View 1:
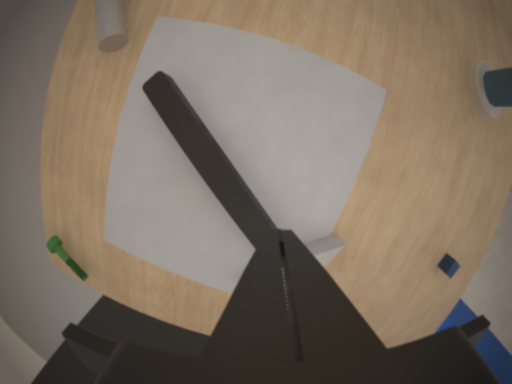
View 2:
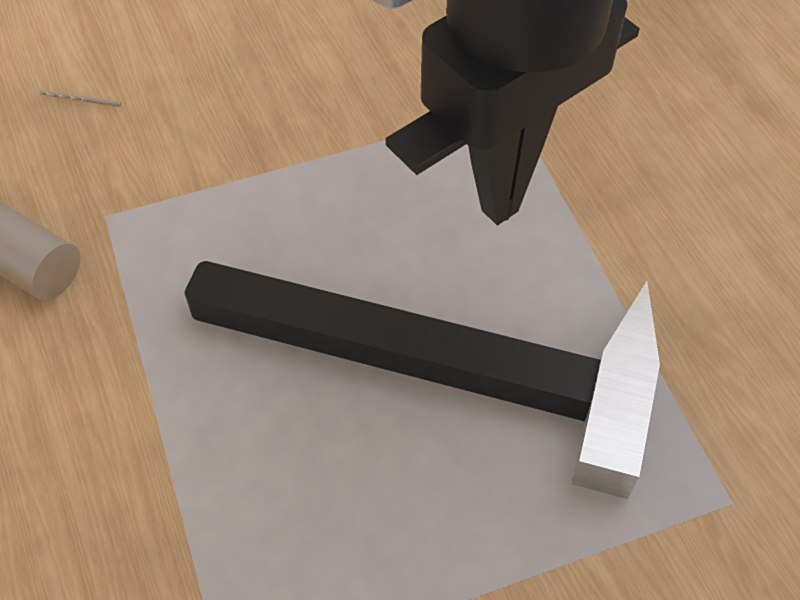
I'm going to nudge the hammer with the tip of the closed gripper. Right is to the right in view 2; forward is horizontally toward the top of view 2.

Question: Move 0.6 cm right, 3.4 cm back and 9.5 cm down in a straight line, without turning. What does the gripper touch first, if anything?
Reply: The hammer
